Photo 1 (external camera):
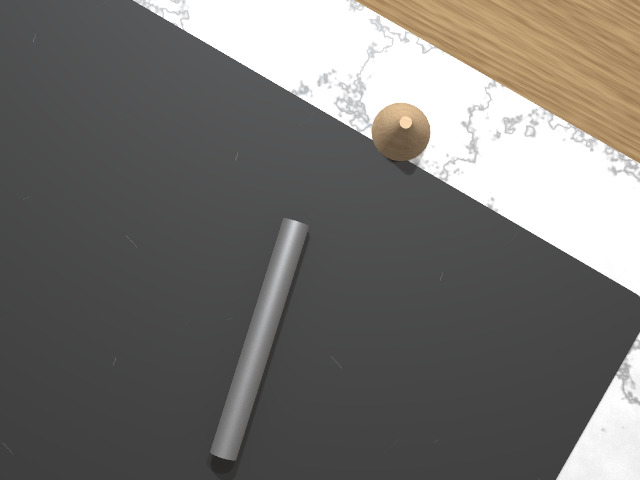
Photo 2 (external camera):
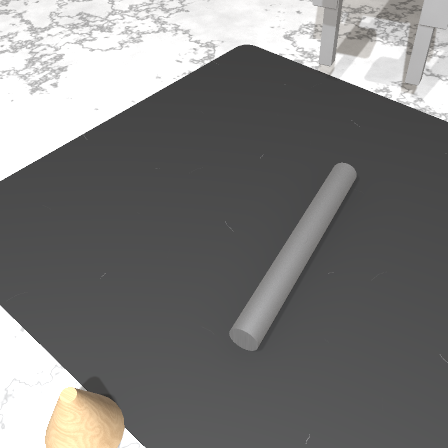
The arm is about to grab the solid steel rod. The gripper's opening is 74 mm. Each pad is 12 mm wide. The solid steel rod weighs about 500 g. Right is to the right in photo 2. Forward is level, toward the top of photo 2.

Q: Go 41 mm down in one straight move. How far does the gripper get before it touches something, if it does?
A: About 30 mm
